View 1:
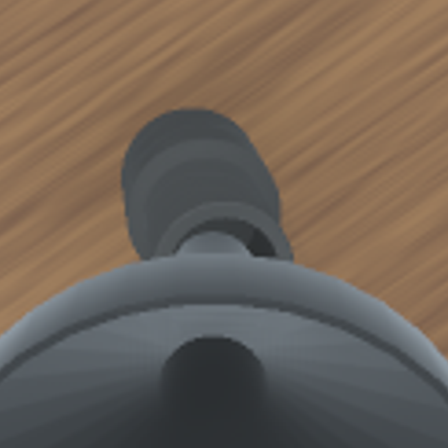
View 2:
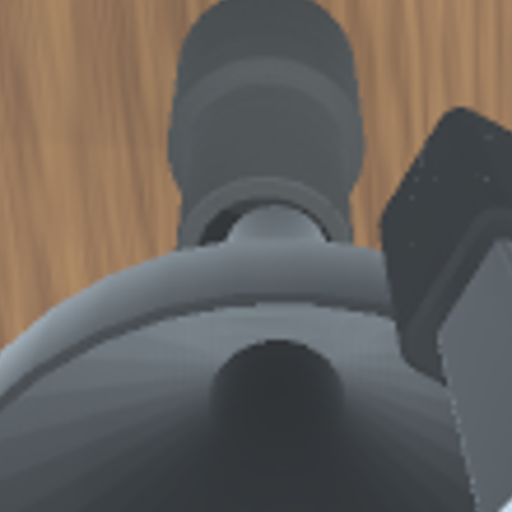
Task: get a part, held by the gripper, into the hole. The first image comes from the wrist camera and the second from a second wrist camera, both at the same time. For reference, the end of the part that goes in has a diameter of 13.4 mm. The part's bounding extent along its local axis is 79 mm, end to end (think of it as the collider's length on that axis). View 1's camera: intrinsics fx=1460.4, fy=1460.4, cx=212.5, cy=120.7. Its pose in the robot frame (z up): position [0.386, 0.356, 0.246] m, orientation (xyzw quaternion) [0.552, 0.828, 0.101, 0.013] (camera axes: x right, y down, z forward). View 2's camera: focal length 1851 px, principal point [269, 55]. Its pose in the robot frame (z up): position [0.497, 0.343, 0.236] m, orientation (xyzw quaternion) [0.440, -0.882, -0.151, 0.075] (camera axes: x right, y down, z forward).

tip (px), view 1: [212, 270]
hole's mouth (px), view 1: [224, 271]
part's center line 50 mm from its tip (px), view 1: [213, 436]
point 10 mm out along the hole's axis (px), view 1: [231, 293]
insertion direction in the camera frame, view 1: [-0.09, -0.18, 0.98]
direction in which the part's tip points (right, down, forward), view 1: [0.00, -0.23, 0.97]
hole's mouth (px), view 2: [265, 261]
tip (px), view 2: [275, 254]
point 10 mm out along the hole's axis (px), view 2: [264, 304]
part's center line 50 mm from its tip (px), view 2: [277, 467]
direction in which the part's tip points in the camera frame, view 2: [0.00, -0.23, 0.97]
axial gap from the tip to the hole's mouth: 0.7 mm
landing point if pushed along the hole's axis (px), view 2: [275, 251]
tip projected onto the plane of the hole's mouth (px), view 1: [212, 268]
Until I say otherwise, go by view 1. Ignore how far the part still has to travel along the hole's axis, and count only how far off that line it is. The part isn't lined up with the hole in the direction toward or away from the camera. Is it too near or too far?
Too near
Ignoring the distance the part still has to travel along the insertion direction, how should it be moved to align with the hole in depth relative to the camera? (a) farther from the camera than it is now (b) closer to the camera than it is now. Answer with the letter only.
a
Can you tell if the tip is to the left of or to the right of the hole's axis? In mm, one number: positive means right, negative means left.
-1.4
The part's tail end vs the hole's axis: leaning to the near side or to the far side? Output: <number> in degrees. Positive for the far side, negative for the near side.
1.2
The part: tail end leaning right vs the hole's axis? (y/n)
no
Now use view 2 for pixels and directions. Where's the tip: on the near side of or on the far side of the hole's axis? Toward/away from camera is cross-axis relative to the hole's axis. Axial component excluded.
near side
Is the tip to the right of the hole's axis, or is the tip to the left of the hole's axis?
right
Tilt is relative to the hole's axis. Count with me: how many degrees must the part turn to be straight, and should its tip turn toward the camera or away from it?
6.0 degrees, toward the camera.
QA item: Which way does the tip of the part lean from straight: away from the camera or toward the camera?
The tip leans 6.0° away from the camera.
